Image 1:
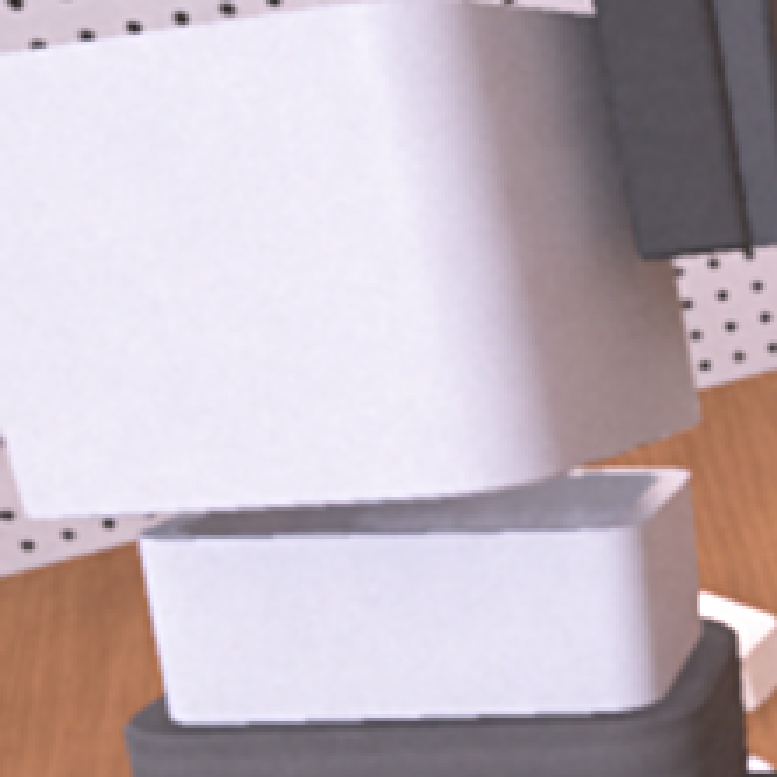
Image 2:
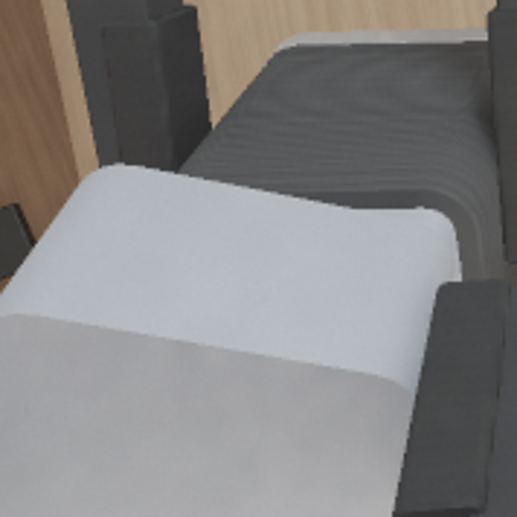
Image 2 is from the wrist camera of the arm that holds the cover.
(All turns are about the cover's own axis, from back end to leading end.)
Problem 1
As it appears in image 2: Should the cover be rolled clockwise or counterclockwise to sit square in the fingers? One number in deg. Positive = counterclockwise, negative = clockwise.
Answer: +18
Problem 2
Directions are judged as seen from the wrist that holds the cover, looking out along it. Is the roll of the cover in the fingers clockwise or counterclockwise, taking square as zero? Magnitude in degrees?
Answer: Clockwise, 18 degrees
